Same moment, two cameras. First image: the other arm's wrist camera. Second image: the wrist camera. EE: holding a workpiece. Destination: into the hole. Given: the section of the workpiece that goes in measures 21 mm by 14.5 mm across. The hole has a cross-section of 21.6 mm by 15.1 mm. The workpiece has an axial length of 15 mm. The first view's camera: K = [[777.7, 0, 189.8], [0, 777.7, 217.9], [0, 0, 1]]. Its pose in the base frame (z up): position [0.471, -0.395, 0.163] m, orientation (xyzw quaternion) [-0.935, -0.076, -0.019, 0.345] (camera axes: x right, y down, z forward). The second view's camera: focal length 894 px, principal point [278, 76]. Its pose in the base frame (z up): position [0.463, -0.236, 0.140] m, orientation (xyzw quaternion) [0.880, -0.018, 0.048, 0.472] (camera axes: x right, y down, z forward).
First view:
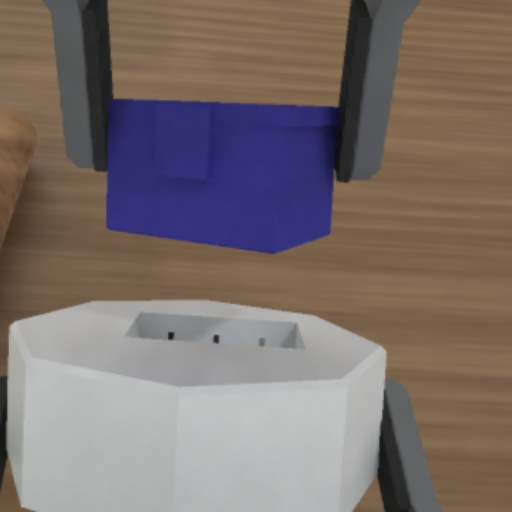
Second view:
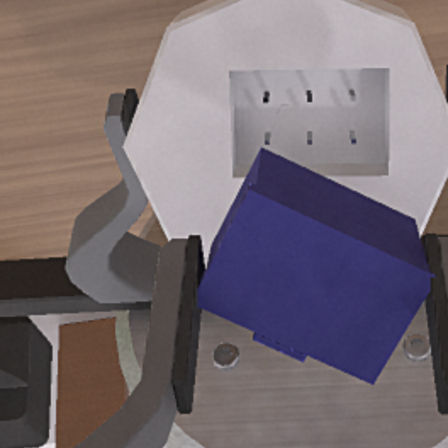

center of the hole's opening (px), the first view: [216, 329]
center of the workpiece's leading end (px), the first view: [219, 233]
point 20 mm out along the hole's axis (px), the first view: [224, 172]
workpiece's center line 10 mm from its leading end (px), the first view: [222, 144]
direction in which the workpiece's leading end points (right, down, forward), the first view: [-0.04, 0.99, 0.15]
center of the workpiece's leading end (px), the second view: [312, 231]
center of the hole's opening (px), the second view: [309, 123]
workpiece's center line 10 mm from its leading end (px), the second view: [312, 269]
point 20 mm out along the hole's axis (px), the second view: [312, 168]
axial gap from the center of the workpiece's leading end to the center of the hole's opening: 13.3 mm
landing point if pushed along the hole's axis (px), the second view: [310, 195]
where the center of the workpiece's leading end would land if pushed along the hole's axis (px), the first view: [212, 348]
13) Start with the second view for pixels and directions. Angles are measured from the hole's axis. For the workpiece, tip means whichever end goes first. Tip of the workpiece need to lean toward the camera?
No
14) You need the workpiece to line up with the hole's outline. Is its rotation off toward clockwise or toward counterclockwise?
It's off toward clockwise.
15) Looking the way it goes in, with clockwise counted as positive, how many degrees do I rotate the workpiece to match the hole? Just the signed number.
-27
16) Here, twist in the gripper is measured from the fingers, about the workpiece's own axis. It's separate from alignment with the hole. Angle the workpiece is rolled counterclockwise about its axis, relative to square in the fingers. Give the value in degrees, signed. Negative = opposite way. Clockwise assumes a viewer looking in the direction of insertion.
-27
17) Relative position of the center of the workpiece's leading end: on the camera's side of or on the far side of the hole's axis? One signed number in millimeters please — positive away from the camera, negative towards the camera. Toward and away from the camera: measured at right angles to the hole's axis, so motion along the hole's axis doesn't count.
10.2
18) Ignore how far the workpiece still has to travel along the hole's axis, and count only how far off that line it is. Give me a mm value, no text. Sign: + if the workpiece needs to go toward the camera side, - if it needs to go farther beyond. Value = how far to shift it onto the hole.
10.2
